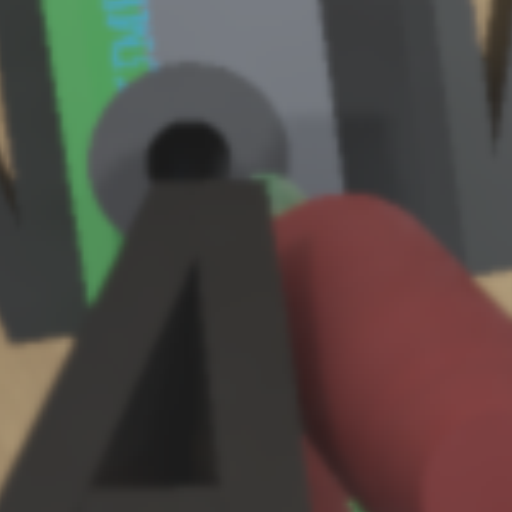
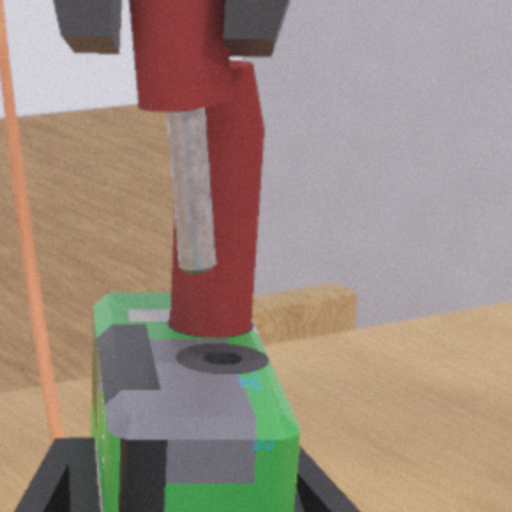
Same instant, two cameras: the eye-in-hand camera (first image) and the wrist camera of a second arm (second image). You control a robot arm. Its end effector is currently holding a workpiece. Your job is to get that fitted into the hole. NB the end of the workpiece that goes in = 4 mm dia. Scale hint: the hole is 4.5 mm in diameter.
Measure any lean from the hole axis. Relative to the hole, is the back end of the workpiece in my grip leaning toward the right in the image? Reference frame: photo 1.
Yes
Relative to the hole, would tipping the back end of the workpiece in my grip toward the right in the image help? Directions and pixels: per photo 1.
No
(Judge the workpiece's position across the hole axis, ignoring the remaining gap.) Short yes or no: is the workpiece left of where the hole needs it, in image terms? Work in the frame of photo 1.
No
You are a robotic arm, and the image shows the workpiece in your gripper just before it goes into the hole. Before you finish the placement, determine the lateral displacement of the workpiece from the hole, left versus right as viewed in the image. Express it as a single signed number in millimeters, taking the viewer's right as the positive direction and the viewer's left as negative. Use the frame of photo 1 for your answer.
+3.2 mm
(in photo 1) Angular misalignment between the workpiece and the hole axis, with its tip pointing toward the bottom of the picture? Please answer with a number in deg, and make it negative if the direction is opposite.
1
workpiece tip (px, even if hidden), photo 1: (263, 211)
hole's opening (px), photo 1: (188, 161)
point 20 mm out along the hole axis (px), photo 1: (208, 256)
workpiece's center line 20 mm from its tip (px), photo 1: (349, 310)
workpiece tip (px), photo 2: (198, 269)
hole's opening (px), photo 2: (222, 358)
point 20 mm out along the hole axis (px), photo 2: (233, 179)
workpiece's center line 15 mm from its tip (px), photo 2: (187, 131)
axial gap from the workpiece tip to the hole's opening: 0.0100 m
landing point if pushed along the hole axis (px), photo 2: (193, 356)
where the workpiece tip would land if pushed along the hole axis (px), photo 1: (251, 166)
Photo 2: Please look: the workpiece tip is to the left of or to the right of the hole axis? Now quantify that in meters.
0.0032 m left
